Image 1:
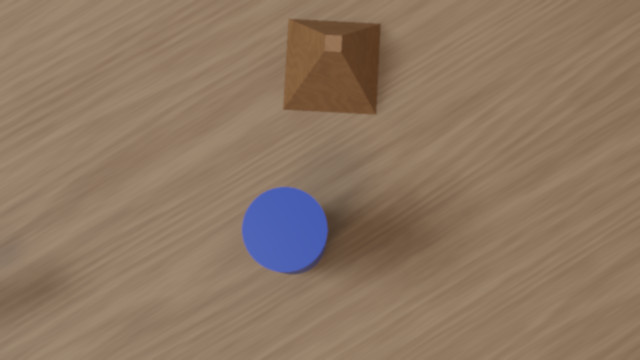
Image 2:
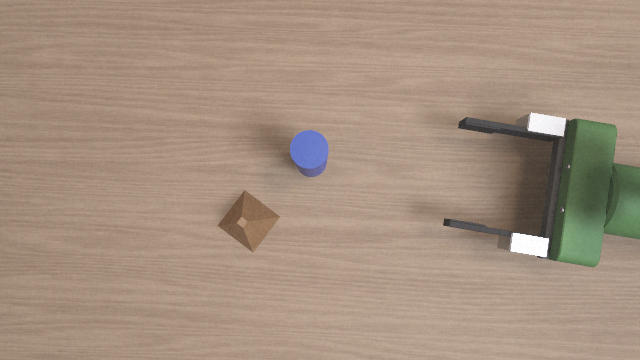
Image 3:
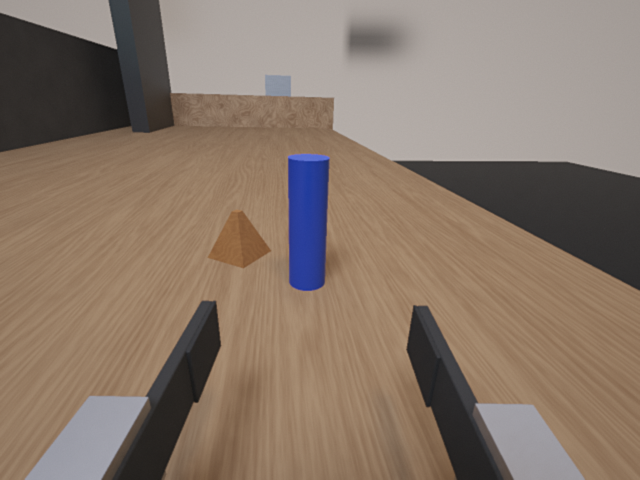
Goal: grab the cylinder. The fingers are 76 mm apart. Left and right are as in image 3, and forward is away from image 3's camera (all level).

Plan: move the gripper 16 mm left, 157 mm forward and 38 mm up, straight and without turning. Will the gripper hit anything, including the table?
No.

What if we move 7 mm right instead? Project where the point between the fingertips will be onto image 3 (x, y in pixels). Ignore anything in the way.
[333, 326]

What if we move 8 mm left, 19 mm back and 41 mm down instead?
[290, 440]
